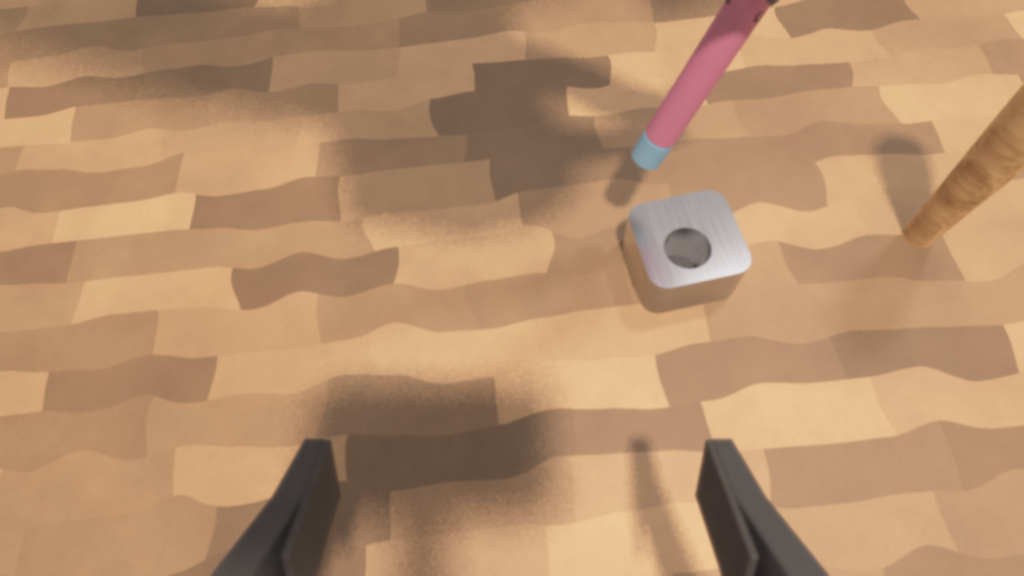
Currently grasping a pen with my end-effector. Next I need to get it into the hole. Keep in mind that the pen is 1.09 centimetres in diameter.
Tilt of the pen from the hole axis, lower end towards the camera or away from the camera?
towards
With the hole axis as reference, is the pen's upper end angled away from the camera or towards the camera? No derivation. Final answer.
away
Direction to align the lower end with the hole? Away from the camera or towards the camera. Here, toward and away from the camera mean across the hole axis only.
towards
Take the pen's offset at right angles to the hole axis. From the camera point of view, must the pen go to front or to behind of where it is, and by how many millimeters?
To front, 15.7 mm
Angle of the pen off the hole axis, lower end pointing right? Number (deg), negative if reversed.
-16
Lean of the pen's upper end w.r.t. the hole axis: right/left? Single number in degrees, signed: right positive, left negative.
16
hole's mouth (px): (687, 247)
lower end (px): (644, 159)
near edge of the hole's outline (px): (682, 267)
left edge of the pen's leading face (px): (633, 154)
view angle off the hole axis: 32 deg
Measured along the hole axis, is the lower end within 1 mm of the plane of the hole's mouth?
no
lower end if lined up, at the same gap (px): (701, 214)
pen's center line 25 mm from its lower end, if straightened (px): (655, 109)
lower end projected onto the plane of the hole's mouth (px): (636, 196)
